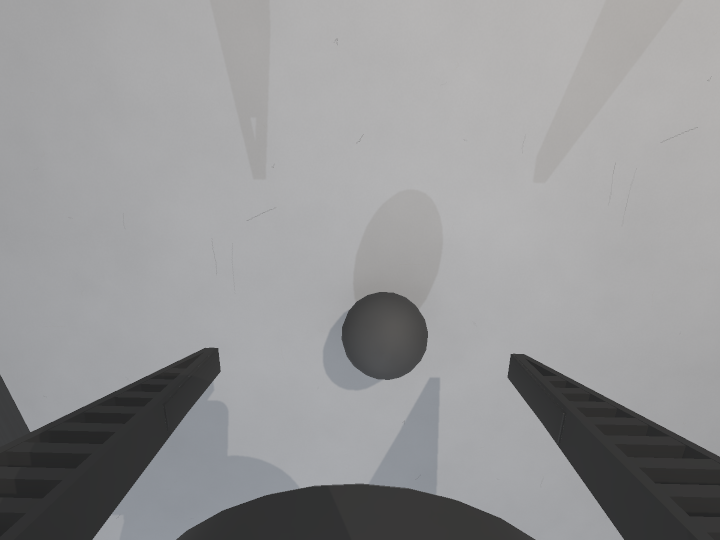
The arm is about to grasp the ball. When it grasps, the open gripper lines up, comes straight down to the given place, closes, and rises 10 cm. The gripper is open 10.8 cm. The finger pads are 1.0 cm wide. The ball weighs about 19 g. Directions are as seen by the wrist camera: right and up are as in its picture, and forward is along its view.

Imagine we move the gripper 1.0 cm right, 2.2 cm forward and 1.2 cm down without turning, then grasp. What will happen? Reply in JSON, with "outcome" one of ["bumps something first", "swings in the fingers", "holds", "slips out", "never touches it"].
{"outcome": "slips out"}

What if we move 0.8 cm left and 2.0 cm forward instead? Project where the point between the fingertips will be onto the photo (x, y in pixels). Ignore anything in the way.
(344, 349)

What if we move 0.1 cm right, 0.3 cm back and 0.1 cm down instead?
(365, 367)

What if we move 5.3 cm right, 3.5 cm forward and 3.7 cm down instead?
(472, 418)

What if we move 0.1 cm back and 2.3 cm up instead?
(363, 302)
